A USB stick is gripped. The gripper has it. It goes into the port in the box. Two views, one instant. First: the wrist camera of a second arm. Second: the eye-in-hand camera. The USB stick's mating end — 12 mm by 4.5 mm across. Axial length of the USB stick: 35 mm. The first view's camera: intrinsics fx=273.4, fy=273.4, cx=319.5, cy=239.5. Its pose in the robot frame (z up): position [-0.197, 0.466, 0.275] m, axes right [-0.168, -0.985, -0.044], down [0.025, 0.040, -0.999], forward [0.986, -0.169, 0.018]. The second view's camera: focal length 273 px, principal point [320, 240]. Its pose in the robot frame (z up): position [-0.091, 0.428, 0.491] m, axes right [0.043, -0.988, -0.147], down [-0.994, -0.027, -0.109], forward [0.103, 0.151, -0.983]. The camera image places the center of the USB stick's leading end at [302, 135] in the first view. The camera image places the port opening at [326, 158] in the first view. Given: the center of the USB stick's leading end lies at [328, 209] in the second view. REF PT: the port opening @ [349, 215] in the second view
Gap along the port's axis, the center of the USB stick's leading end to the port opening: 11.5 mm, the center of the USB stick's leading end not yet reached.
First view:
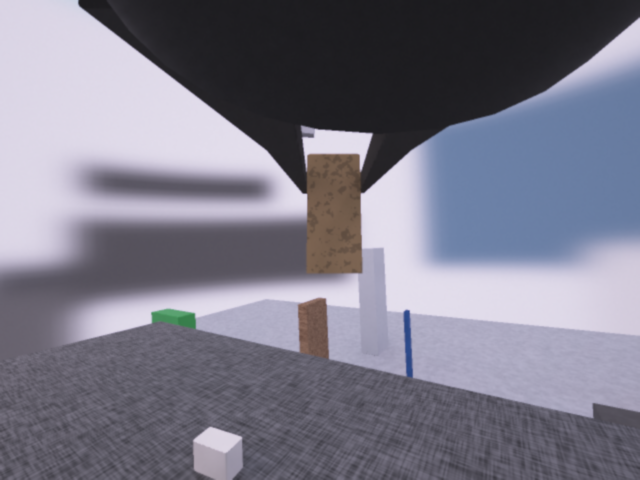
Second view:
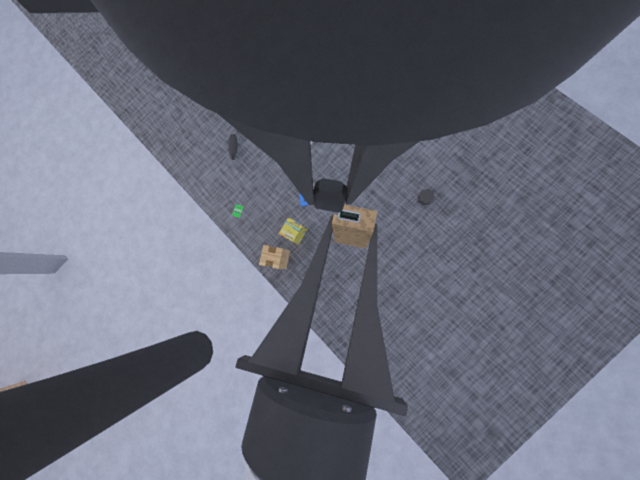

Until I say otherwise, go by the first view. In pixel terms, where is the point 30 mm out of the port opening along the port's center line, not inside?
[326, 105]
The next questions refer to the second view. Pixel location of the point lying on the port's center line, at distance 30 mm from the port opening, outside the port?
[350, 198]
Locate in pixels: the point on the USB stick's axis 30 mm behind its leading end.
[330, 190]
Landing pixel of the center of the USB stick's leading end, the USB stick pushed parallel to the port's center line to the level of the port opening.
[329, 215]
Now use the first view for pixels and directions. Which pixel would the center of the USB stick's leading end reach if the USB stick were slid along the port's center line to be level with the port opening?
[302, 156]
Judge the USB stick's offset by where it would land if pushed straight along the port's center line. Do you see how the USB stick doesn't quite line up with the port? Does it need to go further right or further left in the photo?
It needs to go further right.
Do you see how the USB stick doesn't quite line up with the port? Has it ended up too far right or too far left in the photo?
It's ended up too far left.
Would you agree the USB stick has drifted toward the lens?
Yes
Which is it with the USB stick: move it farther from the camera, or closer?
Move it farther from the camera, 2.0 mm.
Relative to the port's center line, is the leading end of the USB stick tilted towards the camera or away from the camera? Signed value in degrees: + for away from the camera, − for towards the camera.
-1
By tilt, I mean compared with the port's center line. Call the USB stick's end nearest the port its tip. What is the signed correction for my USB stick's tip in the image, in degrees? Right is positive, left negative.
5°
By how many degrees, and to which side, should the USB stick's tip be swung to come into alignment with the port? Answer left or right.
5 degrees, right
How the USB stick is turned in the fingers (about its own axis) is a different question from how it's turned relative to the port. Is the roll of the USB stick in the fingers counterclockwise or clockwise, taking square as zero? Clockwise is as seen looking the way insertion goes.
clockwise
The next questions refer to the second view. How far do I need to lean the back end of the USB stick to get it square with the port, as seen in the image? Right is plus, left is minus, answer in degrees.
-5°
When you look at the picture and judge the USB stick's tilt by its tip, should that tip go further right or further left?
The tip should go further right.
